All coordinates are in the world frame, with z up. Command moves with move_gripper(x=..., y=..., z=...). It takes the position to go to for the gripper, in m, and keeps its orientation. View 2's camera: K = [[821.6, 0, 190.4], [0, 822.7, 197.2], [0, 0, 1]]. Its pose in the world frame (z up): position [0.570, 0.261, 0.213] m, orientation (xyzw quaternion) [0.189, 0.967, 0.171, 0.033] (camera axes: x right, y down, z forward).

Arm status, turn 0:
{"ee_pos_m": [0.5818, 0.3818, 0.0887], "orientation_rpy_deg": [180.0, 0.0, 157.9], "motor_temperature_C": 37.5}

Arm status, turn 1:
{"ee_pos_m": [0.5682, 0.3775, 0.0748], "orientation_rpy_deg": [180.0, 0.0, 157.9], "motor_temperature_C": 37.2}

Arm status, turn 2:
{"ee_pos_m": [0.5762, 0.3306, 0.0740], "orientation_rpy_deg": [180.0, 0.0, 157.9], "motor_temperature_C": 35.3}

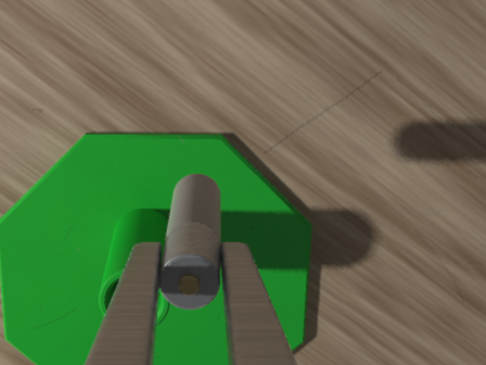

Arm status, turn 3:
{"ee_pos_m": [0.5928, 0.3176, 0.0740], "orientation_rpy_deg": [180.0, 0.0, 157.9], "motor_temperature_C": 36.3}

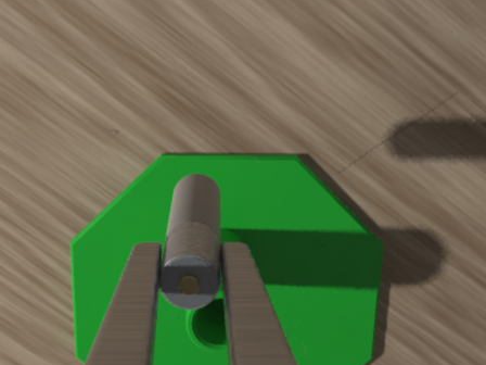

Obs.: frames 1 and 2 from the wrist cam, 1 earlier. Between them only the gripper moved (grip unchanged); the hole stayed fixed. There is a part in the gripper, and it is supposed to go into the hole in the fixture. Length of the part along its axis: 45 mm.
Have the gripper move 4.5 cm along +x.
move_gripper(x=0.6378, y=0.3176, z=0.0740)
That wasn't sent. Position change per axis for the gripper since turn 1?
[0.0246, -0.0599, -0.0008]
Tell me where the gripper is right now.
[0.5928, 0.3176, 0.0740]
